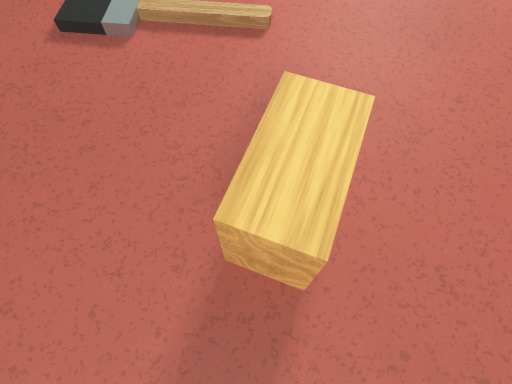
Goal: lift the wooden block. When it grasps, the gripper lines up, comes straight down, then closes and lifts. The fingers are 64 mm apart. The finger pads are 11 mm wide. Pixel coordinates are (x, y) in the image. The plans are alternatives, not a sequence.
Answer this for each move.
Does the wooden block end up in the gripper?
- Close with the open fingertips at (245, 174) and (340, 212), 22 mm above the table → Yes.
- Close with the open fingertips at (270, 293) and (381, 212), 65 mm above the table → No.
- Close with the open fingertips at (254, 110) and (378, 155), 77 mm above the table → No.
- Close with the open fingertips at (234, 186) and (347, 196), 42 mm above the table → Yes.
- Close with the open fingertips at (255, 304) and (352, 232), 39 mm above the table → No.
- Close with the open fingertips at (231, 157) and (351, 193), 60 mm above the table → Yes.
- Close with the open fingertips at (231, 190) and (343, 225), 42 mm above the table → Yes.
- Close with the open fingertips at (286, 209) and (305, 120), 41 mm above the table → No.
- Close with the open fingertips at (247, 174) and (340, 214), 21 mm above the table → Yes.
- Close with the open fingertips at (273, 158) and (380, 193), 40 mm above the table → No.
